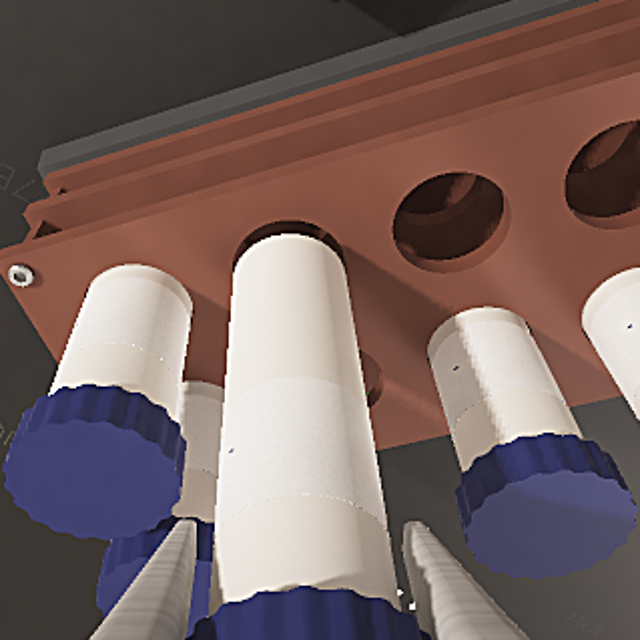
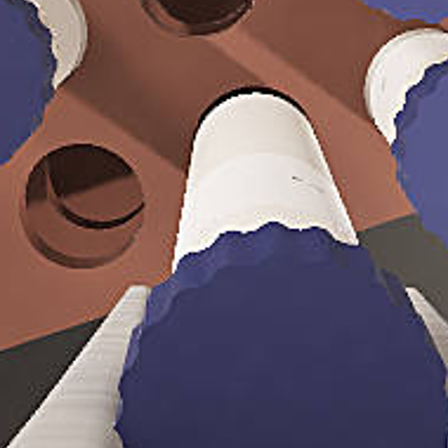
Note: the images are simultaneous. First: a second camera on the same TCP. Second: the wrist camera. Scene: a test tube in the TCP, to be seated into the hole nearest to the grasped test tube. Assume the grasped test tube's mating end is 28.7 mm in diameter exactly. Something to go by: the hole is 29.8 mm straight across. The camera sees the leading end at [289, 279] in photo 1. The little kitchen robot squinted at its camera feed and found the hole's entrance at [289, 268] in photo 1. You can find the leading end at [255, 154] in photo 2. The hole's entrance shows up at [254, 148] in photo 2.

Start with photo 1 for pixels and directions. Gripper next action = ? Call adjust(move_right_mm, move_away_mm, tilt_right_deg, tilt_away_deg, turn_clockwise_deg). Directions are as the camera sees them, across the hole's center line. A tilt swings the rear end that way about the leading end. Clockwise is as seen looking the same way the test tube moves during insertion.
adjust(0.0, 0.0, 0, 0, 0)
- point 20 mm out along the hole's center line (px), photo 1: [291, 316]
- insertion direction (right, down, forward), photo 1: [0.00, -0.50, 0.87]
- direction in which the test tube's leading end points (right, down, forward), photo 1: [0.00, -0.50, 0.86]
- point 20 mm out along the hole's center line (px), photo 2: [257, 174]
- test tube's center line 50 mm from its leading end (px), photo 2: [264, 237]
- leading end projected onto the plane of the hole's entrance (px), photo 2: [254, 148]
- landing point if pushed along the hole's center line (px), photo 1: [289, 268]
